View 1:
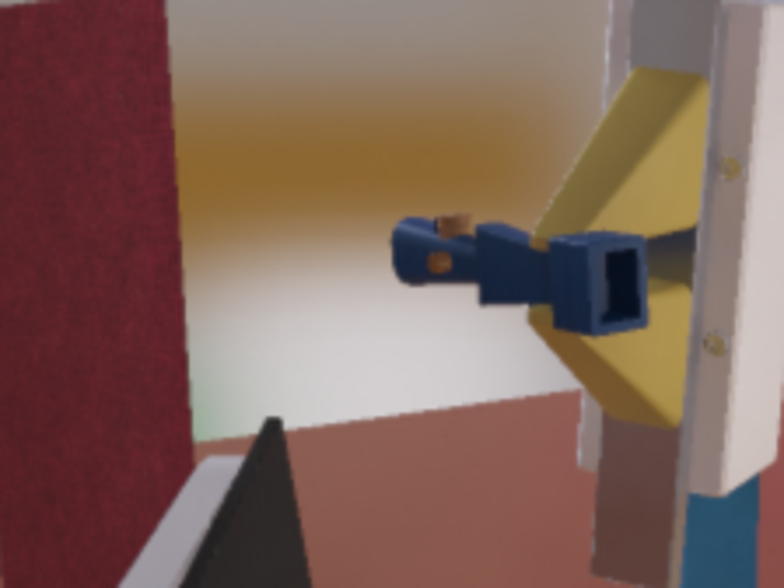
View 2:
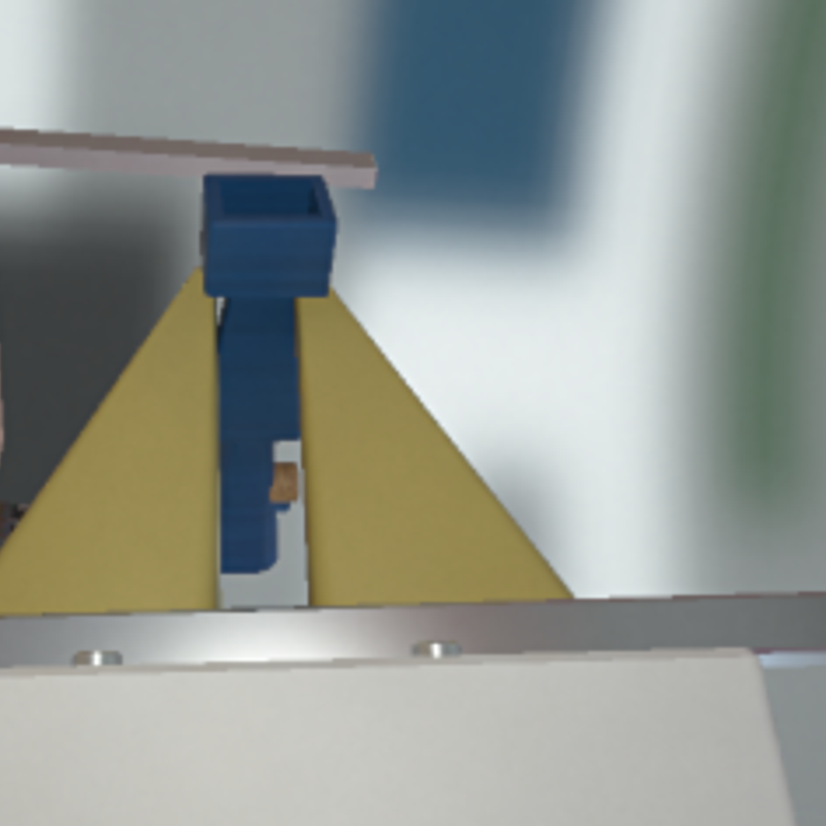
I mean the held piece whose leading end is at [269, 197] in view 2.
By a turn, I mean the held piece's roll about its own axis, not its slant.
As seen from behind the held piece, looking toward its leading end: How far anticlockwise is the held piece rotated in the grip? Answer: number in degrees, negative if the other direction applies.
-4
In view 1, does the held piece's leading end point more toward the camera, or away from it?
Toward
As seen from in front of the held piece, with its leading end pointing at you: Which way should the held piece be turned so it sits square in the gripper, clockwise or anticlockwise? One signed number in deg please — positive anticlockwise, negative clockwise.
-4
